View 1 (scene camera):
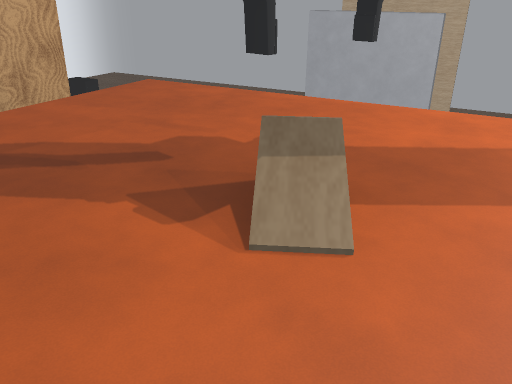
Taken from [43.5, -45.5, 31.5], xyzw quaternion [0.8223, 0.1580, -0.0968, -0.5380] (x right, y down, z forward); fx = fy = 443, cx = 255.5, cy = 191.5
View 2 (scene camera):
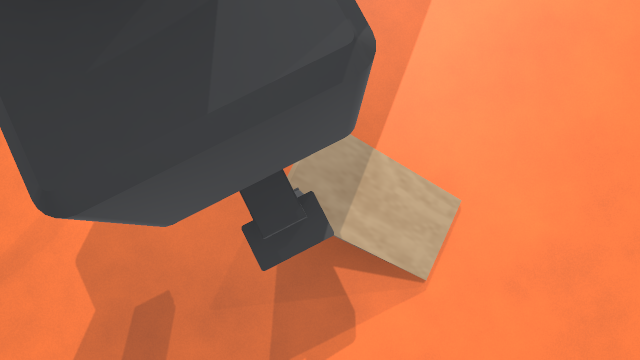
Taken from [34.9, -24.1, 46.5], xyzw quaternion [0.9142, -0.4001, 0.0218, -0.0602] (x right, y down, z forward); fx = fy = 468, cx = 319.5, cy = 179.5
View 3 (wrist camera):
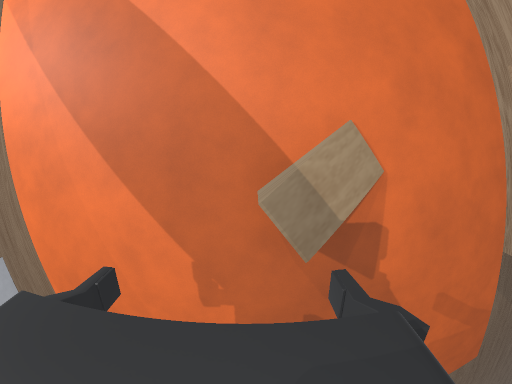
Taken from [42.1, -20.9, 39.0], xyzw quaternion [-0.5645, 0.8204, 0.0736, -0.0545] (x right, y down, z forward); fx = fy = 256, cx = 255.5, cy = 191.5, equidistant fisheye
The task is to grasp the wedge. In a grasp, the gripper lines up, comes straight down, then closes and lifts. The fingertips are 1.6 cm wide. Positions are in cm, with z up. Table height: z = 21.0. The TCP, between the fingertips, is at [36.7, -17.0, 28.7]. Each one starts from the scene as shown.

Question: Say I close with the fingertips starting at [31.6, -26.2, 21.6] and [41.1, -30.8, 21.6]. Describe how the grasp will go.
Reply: It slips out of the fingers as they lift.

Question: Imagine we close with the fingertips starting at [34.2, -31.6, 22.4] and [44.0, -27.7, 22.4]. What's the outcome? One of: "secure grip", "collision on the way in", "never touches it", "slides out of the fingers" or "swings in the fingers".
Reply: never touches it

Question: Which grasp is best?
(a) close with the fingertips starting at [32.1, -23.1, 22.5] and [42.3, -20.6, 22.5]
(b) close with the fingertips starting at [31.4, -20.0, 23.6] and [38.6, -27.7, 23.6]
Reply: (a)

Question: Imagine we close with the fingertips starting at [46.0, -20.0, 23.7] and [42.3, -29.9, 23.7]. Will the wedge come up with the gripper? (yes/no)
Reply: no

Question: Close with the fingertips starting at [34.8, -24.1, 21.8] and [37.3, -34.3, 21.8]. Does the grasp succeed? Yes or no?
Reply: No

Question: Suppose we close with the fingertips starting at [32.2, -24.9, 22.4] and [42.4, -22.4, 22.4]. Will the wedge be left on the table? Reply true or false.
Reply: false

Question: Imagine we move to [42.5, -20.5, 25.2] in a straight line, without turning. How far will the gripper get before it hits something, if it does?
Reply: All the way

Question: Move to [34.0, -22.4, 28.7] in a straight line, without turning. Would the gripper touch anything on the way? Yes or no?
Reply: No

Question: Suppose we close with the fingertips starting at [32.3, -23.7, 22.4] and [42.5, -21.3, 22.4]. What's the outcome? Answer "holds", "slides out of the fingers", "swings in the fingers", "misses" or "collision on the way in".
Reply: holds
